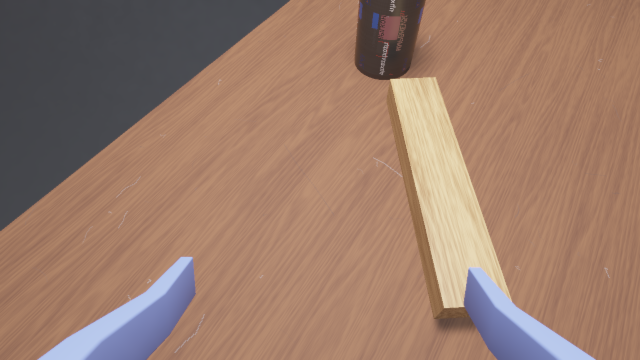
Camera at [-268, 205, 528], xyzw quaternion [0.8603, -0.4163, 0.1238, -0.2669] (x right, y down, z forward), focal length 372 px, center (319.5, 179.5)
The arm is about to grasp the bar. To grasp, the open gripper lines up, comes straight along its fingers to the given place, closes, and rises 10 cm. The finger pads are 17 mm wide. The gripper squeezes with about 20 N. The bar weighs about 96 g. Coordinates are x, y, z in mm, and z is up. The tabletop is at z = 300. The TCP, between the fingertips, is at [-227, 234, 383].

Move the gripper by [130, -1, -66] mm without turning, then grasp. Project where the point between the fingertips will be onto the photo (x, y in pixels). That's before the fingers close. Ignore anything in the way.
[443, 170]

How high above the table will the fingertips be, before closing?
17 mm

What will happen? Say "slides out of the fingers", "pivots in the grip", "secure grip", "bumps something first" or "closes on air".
secure grip
